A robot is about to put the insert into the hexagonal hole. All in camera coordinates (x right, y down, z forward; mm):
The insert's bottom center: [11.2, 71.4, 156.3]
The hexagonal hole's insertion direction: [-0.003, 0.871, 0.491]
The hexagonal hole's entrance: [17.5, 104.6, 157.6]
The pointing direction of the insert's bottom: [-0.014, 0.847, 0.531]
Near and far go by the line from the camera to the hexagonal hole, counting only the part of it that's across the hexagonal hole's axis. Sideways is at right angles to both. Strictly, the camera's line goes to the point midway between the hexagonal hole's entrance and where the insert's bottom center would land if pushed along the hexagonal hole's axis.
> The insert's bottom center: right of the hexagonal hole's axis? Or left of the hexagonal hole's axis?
left

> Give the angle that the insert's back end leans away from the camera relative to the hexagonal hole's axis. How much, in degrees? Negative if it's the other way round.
-3

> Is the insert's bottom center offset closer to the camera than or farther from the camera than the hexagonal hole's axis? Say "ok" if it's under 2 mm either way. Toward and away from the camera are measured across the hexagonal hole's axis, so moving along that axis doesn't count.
farther

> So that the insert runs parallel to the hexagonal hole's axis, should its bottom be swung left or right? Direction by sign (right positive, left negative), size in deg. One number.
1
